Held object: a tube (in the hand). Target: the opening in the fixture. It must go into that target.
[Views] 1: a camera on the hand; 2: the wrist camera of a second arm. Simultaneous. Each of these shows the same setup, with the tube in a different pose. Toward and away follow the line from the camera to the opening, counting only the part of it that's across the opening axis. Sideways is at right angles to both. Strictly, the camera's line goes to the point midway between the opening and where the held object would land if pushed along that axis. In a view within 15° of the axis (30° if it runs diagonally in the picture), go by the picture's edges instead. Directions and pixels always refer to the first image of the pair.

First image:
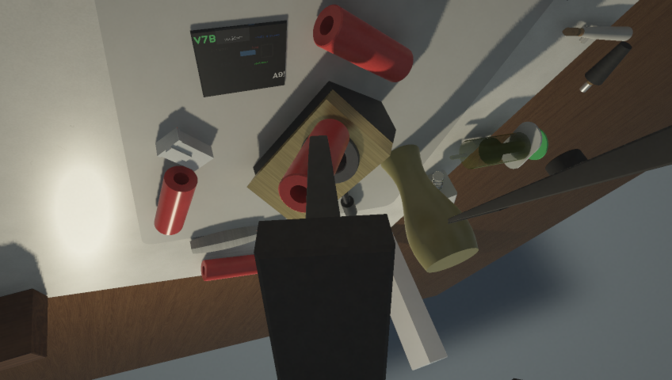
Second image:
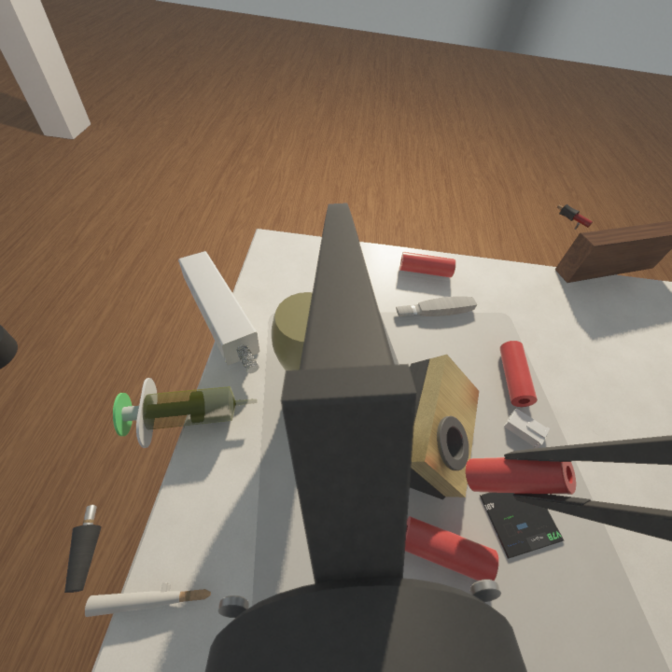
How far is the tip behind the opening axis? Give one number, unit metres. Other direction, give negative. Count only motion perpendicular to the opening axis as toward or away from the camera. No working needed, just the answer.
-0.0191
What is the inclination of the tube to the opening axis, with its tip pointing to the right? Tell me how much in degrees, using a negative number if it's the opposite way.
0
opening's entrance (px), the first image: (329, 158)
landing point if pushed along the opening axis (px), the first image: (335, 127)

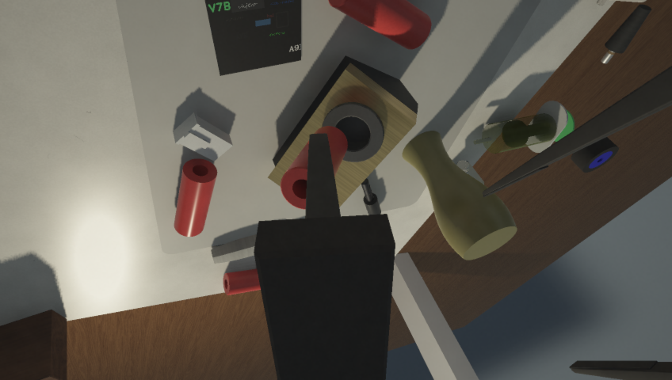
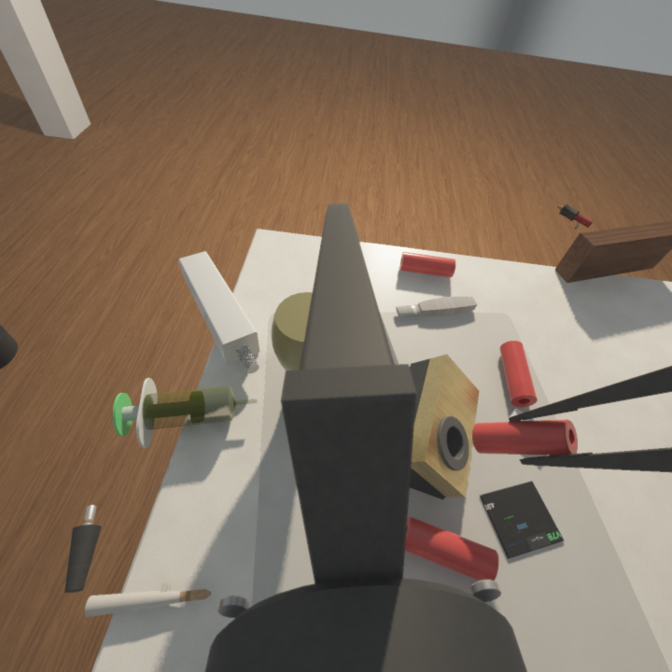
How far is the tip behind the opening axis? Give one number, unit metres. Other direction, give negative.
0.0049
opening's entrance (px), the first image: (352, 134)
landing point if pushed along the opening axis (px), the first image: (334, 134)
